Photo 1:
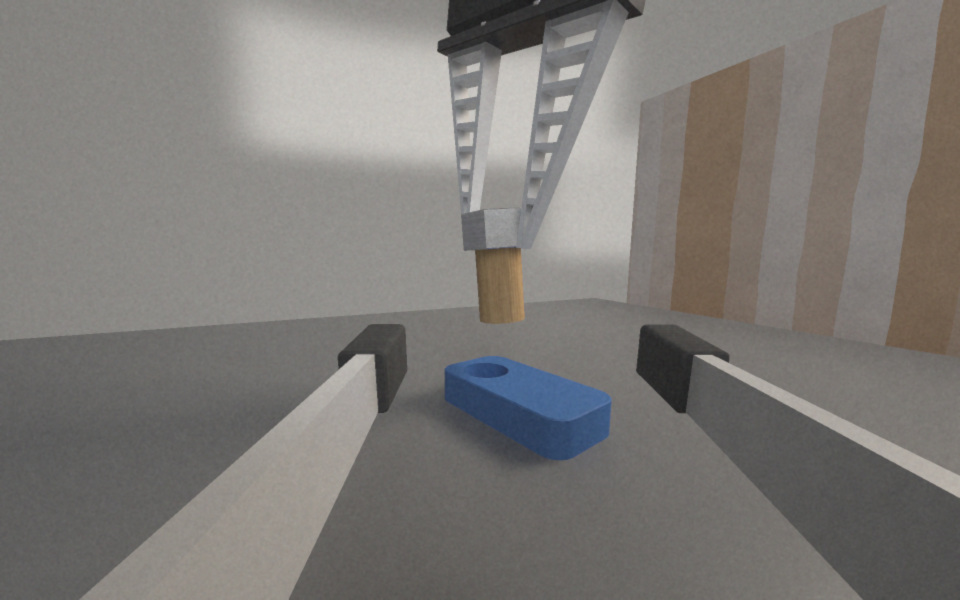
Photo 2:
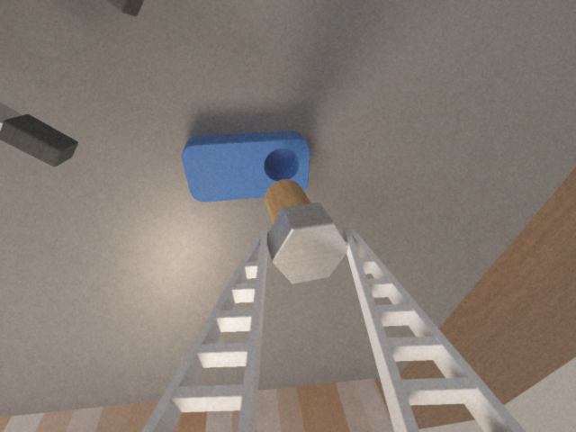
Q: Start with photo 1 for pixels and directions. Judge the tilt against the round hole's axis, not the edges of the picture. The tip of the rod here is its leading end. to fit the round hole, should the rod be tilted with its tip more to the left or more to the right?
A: left

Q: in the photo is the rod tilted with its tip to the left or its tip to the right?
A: right

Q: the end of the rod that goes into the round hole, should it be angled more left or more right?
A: left

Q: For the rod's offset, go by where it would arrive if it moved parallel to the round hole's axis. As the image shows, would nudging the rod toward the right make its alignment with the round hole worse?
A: Yes

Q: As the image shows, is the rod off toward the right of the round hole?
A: Yes

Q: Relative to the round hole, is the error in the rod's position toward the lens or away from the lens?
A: Away from the lens
